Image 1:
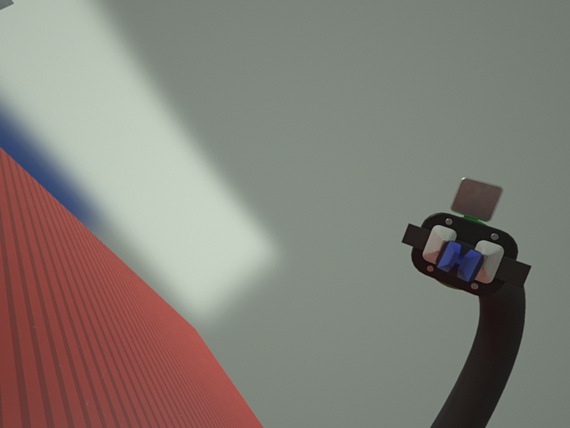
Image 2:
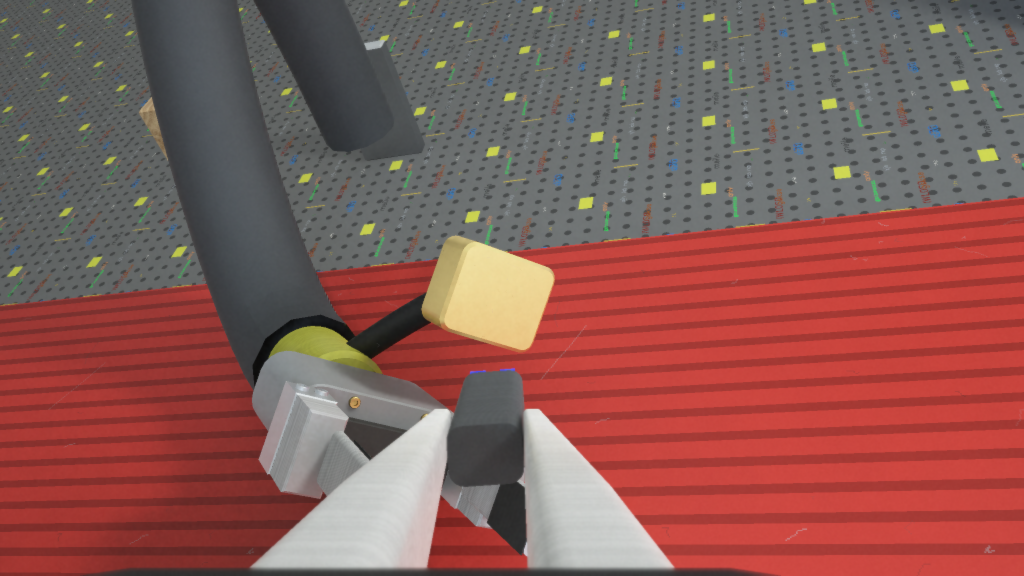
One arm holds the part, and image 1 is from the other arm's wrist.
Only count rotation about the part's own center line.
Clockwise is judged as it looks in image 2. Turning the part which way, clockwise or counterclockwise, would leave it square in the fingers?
clockwise
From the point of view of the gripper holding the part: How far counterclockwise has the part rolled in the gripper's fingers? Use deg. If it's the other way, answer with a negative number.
4
